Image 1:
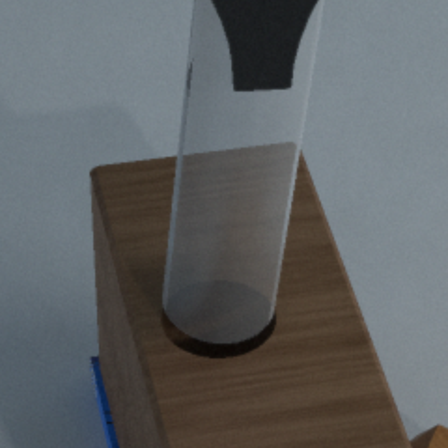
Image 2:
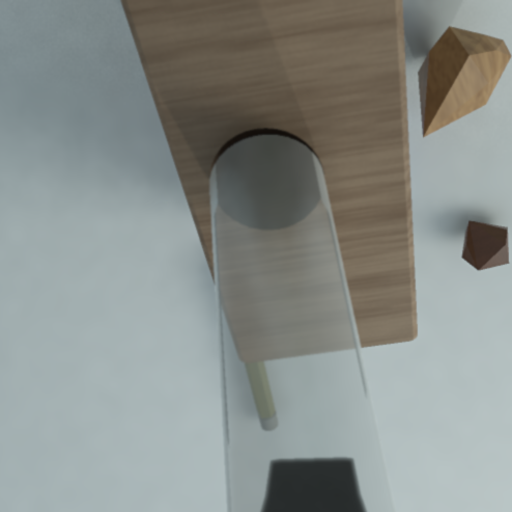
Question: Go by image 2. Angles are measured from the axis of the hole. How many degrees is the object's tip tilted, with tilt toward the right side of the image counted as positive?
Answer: -5°

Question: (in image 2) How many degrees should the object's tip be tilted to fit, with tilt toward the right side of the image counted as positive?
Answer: 5°

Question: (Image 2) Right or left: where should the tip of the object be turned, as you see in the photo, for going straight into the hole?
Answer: right

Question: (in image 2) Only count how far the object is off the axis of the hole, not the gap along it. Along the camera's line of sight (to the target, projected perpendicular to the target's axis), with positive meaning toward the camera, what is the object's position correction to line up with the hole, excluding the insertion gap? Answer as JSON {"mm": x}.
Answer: {"mm": -1.8}

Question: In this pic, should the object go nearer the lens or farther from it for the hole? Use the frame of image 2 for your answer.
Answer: Farther

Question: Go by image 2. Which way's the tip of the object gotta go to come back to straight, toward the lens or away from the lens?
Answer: Away

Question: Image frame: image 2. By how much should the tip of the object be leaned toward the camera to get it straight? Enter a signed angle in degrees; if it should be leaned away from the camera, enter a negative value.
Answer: -6°

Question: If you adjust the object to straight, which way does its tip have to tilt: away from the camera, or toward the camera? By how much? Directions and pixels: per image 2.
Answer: Away from the camera, 6 degrees
